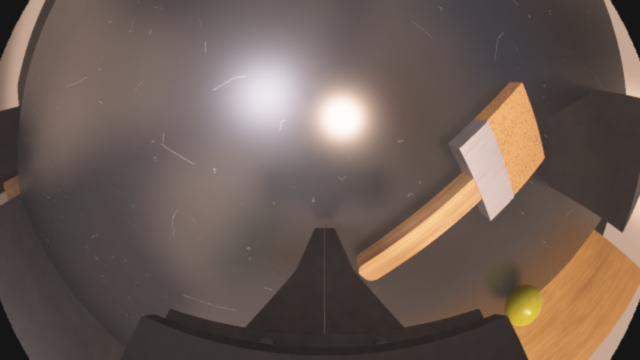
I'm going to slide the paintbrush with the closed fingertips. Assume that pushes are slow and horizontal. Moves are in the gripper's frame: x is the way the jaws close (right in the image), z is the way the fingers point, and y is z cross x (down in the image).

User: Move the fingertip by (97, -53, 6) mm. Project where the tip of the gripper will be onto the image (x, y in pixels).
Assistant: (485, 142)

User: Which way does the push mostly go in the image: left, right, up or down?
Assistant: right

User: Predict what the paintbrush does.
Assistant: It slides, and turns clockwise by about 15° (seen from above).
